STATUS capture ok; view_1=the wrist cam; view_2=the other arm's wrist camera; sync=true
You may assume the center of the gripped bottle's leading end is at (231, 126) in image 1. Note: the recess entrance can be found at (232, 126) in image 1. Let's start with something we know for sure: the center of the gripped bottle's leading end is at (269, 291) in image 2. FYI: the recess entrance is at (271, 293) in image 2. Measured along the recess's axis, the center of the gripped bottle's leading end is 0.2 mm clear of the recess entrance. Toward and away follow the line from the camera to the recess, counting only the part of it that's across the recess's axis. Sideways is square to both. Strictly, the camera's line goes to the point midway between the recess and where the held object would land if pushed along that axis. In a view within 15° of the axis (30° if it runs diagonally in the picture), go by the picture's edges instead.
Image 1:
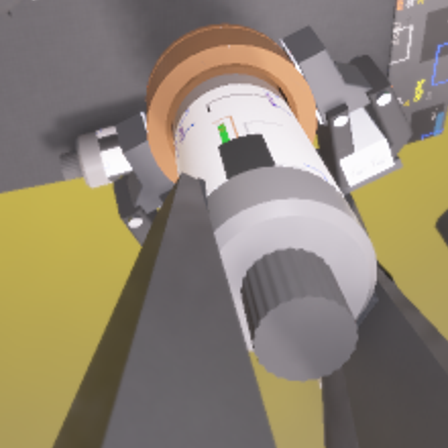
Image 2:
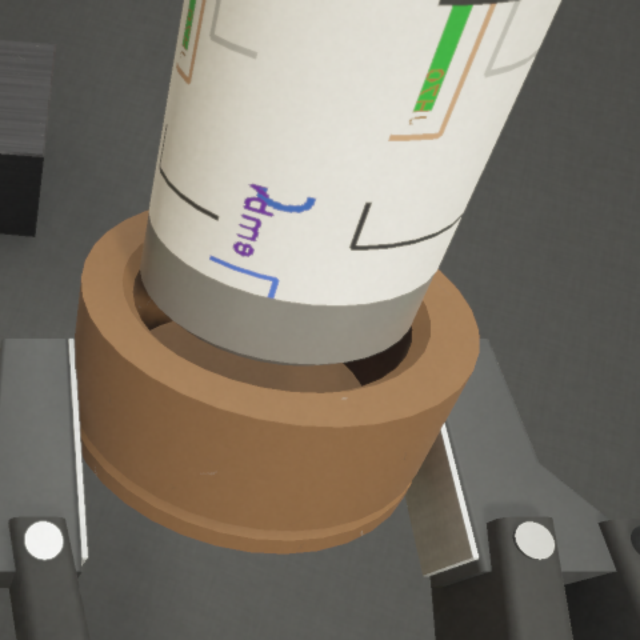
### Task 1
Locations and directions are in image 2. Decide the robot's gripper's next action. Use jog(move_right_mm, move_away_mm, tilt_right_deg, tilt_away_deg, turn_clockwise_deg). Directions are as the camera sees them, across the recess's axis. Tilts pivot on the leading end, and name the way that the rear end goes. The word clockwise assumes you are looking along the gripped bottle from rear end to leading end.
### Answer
jog(0.3, 0.0, 0, 0, 0)
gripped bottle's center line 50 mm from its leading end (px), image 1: (267, 230)
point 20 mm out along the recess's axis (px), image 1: (244, 159)
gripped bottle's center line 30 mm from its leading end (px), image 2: (341, 51)
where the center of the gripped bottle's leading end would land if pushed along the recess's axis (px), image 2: (268, 292)
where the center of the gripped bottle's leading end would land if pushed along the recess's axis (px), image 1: (231, 126)
